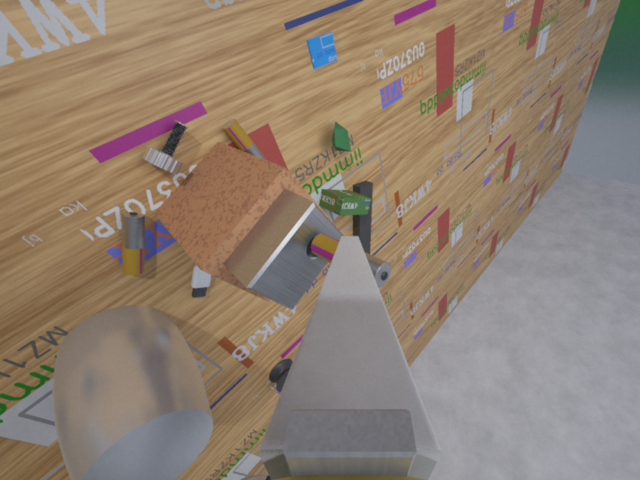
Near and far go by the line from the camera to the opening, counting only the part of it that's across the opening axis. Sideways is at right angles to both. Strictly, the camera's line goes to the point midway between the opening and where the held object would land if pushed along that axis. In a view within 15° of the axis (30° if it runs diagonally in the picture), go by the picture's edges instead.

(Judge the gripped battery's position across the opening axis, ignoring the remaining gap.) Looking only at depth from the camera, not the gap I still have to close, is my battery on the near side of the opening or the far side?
It's on the near side.

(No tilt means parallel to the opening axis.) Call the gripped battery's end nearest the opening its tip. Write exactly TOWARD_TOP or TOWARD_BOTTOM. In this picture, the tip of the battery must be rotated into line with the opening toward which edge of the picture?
TOWARD_TOP

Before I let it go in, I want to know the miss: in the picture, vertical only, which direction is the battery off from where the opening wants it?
Up
